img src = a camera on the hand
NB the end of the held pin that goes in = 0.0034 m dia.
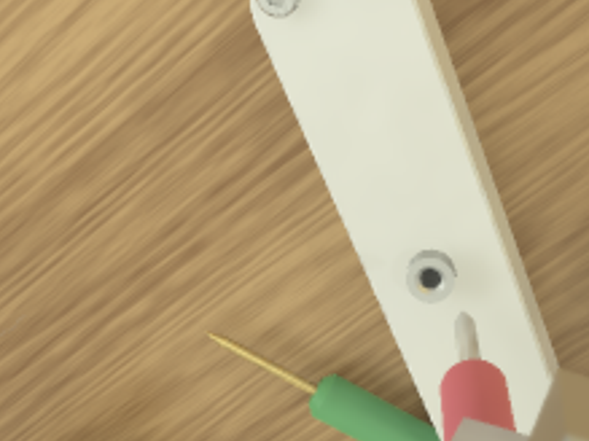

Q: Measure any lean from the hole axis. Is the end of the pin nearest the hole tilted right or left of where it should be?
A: left
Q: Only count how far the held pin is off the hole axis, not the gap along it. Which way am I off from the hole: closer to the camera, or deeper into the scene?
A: Closer to the camera.
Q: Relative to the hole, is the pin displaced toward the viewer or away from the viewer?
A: Toward the viewer
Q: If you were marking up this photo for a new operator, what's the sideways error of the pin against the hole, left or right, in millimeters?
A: Right, 5.9 mm
